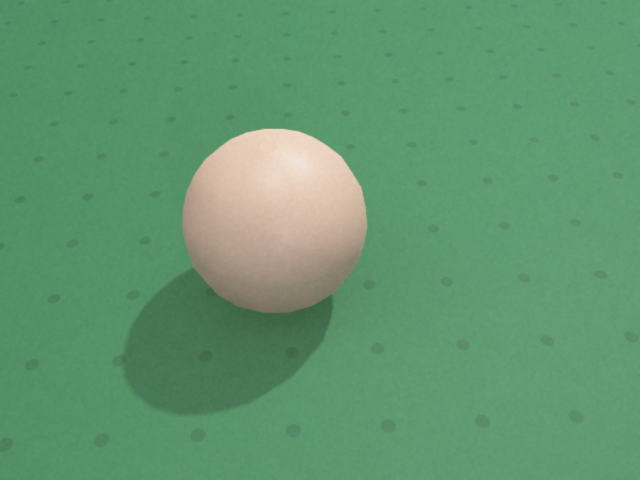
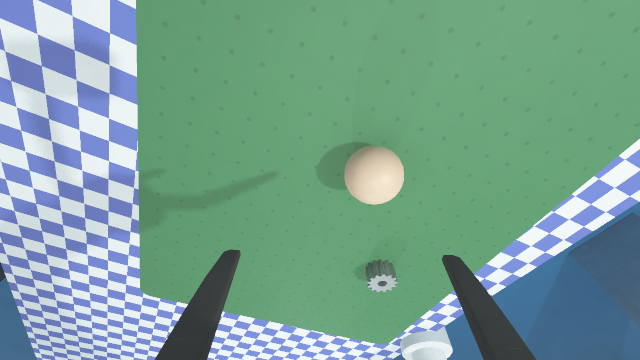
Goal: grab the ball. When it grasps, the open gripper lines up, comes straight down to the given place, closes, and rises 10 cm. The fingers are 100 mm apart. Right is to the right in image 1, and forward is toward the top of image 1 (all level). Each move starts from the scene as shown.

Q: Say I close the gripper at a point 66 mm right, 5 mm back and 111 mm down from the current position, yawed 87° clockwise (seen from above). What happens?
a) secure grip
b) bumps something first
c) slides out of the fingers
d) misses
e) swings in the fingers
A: c

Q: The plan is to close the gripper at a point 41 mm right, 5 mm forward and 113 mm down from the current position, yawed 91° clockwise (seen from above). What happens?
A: It's held firmly, and lifts cleanly.

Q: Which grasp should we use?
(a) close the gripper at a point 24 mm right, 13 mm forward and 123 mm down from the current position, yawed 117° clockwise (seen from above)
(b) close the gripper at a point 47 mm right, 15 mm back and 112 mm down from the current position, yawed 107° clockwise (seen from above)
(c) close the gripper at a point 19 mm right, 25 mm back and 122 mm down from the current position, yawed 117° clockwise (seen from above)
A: (b)
